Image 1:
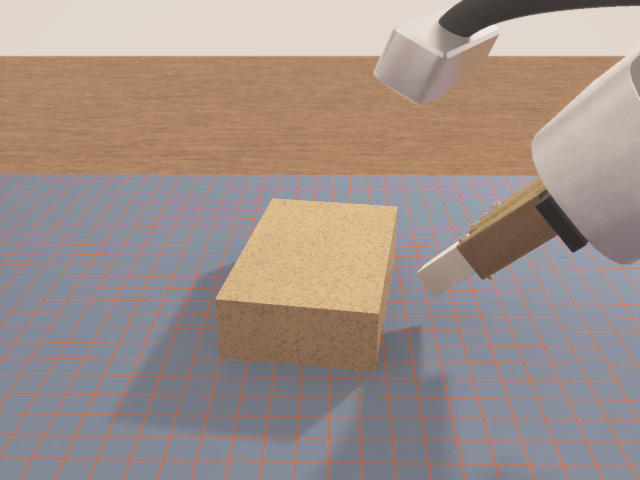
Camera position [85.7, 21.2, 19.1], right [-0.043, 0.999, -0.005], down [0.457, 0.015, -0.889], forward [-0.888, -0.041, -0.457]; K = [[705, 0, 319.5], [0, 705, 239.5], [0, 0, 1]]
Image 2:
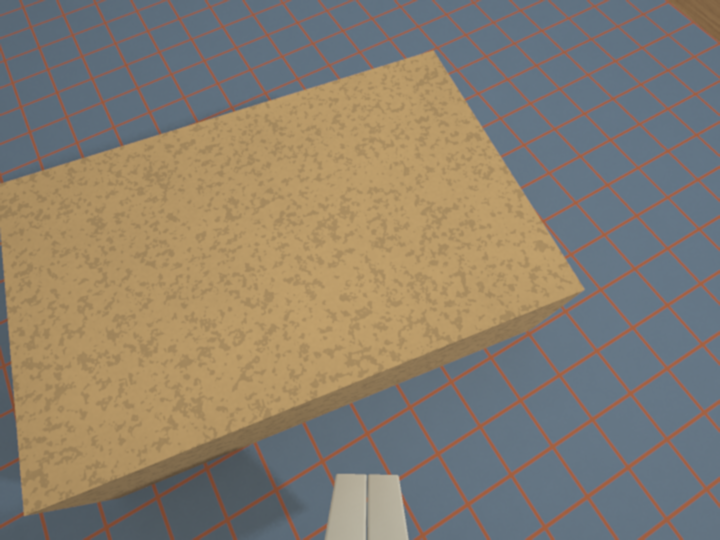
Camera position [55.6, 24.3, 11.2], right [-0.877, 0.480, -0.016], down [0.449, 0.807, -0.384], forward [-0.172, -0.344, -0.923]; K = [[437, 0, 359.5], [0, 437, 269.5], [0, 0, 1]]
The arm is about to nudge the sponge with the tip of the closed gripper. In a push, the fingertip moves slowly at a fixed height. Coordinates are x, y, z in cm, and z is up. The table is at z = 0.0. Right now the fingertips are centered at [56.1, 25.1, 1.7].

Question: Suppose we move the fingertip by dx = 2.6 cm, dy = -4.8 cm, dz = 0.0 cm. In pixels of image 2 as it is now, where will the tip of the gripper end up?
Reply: [159, 349]

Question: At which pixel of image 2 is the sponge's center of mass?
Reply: [284, 262]

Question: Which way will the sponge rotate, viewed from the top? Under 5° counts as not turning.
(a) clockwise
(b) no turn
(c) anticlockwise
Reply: a

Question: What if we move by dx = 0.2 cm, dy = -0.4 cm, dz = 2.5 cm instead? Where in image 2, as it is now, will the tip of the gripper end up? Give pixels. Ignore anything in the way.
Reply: [341, 505]

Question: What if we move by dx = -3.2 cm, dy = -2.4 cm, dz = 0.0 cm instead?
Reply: [440, 318]

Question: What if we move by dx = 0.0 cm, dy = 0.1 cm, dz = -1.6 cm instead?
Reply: [368, 499]

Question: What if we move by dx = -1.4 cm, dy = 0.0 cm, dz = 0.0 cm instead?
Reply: [429, 465]
